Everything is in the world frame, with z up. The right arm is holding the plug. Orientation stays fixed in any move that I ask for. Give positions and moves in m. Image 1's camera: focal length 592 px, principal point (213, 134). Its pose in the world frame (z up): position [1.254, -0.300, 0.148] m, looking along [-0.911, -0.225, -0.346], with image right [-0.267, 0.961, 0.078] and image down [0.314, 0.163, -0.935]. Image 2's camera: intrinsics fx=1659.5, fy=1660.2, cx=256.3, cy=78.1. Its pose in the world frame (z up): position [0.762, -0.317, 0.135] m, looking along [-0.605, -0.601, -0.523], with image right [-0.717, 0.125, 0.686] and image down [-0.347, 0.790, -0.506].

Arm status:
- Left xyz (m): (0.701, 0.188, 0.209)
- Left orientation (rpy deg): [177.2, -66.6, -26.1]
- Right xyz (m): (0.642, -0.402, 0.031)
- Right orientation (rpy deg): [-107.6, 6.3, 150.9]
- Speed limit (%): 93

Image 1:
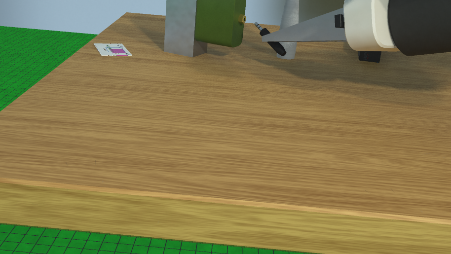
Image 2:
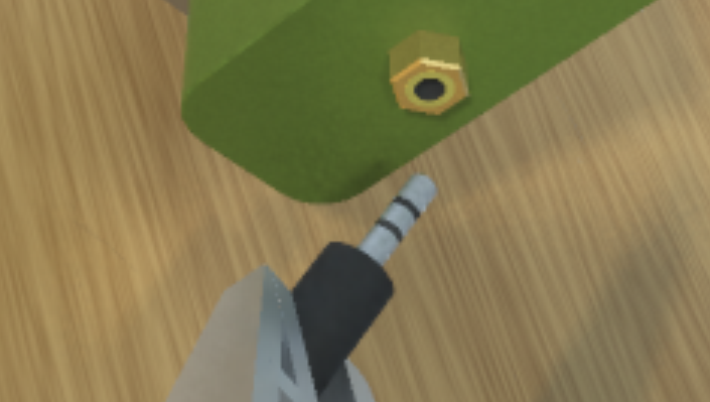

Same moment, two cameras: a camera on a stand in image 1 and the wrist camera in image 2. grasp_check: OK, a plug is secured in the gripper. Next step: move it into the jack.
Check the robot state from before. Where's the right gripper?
(0.642, -0.402, 0.031)
